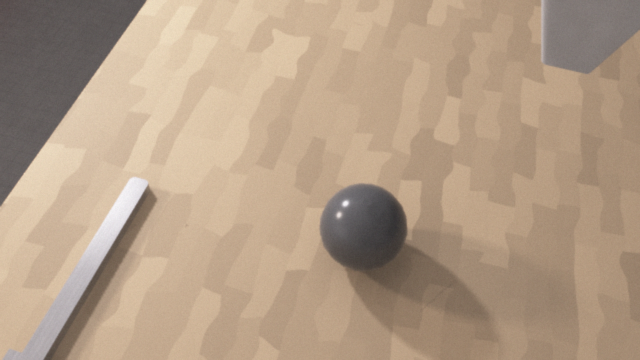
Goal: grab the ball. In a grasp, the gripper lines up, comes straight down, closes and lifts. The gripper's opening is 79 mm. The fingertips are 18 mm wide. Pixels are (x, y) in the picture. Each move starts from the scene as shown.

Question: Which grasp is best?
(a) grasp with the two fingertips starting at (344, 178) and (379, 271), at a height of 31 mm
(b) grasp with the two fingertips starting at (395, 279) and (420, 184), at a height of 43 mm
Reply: (a)
